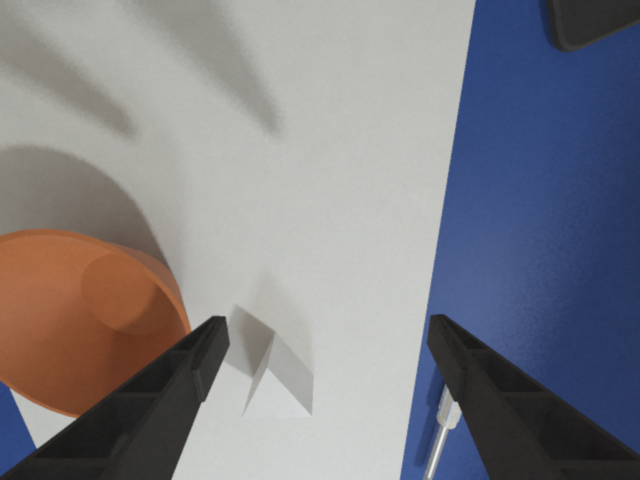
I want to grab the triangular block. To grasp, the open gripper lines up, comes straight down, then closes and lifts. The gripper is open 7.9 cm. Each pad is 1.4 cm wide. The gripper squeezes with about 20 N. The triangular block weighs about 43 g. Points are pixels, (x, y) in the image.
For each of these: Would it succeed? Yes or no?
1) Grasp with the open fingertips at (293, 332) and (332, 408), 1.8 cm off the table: No
